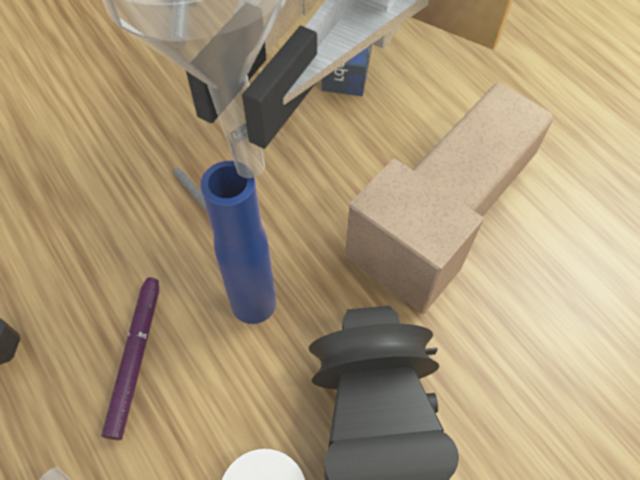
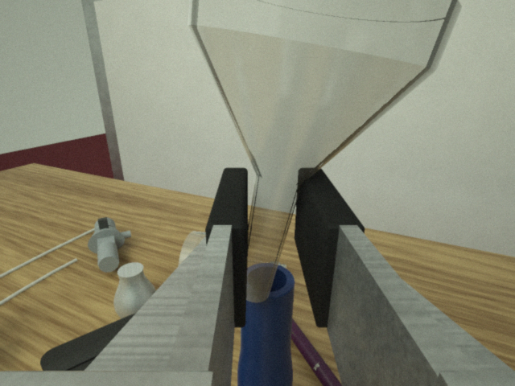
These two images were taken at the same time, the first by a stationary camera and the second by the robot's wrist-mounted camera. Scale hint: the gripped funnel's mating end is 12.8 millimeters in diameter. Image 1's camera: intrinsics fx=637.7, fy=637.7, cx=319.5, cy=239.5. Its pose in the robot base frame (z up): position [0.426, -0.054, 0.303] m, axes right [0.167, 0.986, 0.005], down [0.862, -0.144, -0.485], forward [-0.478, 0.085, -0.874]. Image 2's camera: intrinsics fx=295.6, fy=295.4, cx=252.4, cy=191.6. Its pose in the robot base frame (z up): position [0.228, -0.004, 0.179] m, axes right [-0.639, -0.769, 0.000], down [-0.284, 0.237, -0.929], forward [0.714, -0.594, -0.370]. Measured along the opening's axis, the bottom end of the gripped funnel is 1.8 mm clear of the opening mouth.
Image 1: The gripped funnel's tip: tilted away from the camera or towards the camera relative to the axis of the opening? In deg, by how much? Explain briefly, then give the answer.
Tip at (251, 167)
50 mm back along its center line: (220, 53)
If it were straight, that would be at (235, 69)
The difference has a component of 20.1 px away from the camera
At about 2.46 px/mm, that's 20.1 / 2.46 = 8.2 mm
Its rear end leans asin(8.2 / 50) = 9° that way, so its tip points towards the camera
Final answer: Towards, 9 degrees

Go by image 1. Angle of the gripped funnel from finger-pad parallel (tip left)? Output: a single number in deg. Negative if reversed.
-9

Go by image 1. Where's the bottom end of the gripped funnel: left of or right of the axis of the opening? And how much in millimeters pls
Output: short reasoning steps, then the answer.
Tip at (251, 167), opening at (227, 182)
Gap along the axis ≈ 1.8 mm
Pushed straight in, it lands at (251, 170)
Its miss has a component of 25.5 px right
Scale that way ≈ 2.75 px/mm
Offset = 25.5 / 2.75 = 9.3 mm
Final answer: Right, 9.3 mm

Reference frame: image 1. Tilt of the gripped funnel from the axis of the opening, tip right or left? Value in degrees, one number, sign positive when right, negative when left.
4

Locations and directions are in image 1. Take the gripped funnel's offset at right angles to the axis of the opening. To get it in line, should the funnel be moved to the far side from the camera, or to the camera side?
To the camera side, 3.2 mm.

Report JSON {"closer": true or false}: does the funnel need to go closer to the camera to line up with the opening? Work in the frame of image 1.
{"closer": true}
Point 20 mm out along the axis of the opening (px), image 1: (220, 148)
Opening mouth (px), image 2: (267, 278)
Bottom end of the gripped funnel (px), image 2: (254, 290)
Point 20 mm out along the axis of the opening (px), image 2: (268, 229)
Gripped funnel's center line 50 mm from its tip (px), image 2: (286, 147)
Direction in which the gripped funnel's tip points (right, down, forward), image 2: [-0.16, 0.89, 0.43]
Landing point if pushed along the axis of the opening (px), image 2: (254, 294)

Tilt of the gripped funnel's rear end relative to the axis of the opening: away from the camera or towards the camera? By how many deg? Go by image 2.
Towards, 4 degrees

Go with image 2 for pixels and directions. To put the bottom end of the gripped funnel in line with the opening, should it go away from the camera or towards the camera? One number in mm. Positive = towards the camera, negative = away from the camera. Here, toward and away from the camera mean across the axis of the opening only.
-8.7

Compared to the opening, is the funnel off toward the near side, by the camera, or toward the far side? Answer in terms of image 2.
Toward the near side, 8.7 mm.
